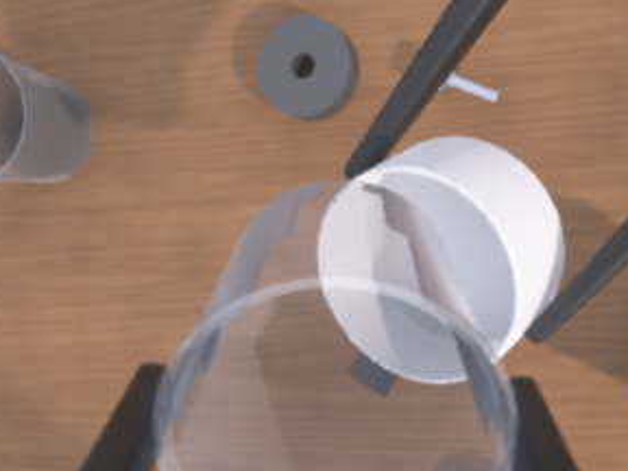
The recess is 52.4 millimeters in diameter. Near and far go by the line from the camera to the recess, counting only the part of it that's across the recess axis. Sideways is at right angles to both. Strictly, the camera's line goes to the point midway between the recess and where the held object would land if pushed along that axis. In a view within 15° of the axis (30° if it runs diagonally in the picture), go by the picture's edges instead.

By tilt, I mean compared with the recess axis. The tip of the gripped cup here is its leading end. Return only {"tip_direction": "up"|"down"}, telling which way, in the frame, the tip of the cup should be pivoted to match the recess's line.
{"tip_direction": "down"}

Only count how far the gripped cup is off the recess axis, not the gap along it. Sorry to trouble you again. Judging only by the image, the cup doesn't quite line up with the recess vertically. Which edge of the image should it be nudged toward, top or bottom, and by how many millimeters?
Bottom, 7.9 mm

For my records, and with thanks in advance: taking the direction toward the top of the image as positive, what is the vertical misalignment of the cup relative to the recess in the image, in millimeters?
+7.9 mm

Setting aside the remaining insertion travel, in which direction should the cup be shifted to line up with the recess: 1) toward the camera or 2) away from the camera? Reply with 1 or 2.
2

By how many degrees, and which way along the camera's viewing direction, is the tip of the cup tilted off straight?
25° away from the camera

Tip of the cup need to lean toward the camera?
Yes

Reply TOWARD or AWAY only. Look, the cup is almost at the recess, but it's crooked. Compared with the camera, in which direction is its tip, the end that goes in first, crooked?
AWAY
